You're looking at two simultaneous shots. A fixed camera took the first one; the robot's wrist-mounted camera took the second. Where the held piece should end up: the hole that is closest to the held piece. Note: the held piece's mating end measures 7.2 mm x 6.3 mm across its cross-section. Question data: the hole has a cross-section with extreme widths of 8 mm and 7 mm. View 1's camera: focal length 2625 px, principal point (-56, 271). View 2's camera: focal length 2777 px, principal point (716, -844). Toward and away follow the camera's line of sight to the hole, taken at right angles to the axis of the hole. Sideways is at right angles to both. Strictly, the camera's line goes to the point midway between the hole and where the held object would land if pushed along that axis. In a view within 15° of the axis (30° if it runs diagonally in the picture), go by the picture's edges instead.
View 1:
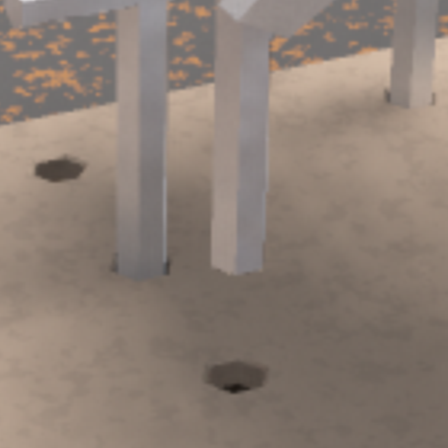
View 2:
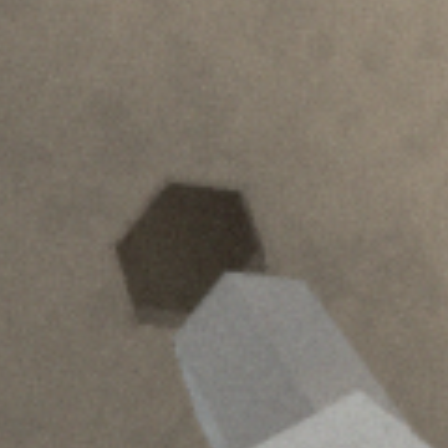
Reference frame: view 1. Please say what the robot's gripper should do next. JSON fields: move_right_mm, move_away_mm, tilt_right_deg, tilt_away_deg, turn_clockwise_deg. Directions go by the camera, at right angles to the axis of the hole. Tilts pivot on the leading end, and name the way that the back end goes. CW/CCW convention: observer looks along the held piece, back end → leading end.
{"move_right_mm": 0.1, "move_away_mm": 0.1, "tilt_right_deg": 0, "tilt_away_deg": 0, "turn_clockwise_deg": 0}
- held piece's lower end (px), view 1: (237, 263)
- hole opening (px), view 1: (235, 374)
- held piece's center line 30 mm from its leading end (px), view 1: (243, 42)
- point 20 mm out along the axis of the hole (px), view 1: (239, 236)
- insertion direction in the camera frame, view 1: [0.03, 0.86, 0.51]
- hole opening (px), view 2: (193, 259)
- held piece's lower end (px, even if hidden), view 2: (248, 345)
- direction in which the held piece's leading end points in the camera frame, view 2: [-0.33, 0.12, 0.94]
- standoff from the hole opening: 16 mm
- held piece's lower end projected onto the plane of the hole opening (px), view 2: (196, 257)
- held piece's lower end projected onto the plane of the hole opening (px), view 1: (234, 374)
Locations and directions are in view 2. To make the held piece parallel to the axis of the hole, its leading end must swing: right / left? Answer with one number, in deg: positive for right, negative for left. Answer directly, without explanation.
0
